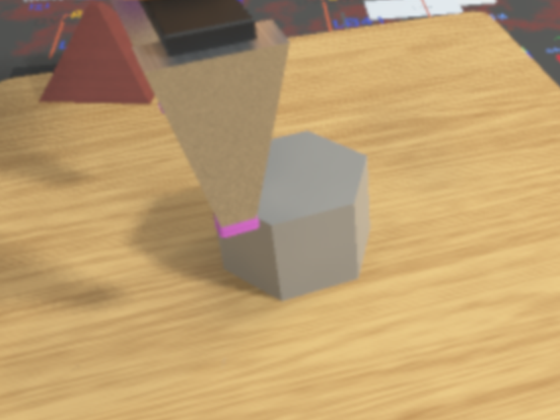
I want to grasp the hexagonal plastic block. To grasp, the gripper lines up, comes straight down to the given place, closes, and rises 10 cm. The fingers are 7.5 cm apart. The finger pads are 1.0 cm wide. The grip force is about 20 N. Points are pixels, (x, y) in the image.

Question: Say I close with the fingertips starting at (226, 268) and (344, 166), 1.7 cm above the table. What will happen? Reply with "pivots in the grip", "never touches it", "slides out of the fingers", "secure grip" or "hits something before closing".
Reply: secure grip
